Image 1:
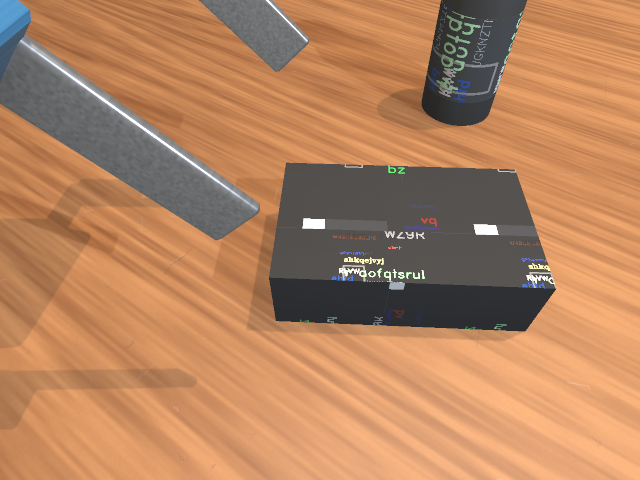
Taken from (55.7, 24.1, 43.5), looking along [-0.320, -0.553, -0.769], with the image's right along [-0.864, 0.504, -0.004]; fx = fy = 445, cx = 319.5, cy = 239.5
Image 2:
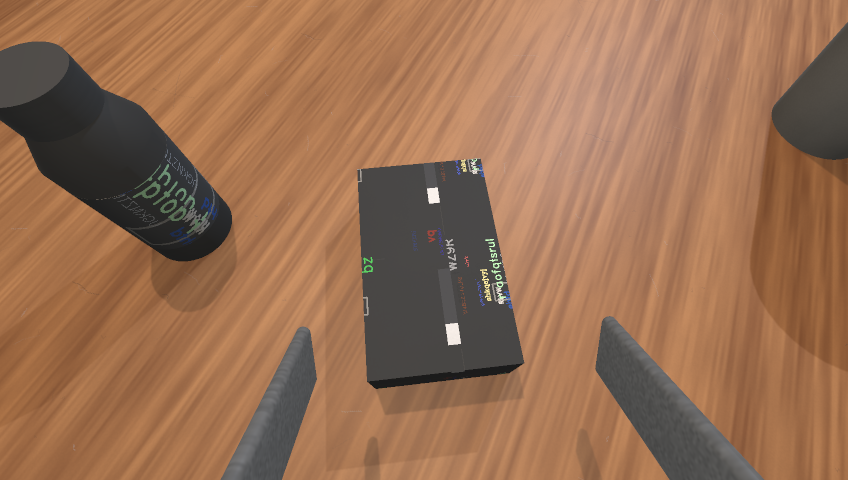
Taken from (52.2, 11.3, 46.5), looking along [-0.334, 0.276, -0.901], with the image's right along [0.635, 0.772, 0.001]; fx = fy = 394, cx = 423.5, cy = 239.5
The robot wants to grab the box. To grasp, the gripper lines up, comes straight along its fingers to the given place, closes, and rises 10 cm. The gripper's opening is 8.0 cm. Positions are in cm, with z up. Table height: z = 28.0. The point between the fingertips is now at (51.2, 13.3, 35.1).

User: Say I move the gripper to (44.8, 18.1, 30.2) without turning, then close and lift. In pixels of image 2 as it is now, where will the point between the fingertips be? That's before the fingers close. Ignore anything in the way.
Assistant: (435, 199)

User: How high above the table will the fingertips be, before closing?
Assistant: 2.2 cm

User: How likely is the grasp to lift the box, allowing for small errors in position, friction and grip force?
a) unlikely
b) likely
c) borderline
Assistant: b

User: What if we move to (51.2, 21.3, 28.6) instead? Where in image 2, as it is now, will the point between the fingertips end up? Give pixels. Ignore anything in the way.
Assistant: (568, 268)

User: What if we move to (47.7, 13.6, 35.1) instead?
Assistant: (389, 254)

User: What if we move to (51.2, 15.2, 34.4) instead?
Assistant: (499, 314)

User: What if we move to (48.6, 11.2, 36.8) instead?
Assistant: (331, 309)

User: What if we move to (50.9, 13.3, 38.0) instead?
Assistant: (457, 313)

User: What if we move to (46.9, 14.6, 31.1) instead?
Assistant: (403, 266)

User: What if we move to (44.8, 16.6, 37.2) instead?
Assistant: (402, 107)
